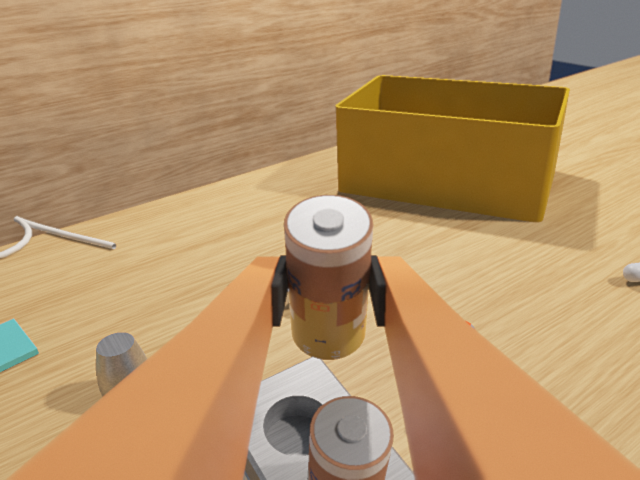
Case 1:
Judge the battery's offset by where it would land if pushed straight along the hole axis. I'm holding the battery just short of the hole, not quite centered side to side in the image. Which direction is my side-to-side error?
Rightward.

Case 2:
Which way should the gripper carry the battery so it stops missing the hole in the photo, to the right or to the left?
It should carry it to the left.

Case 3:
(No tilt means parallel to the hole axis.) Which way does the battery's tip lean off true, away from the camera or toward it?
Away

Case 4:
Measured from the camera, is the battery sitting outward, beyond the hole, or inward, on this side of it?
Outward

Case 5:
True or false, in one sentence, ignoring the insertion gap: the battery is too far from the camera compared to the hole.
True, it is too far from the camera.

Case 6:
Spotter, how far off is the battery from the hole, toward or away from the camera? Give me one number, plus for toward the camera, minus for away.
-9.1 mm

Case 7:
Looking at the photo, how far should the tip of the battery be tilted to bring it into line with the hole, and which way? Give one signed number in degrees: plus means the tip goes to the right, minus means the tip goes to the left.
-3°

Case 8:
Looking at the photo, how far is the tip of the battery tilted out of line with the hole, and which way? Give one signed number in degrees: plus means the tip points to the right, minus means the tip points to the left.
3°

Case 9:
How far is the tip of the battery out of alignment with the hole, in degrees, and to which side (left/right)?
3 degrees, right
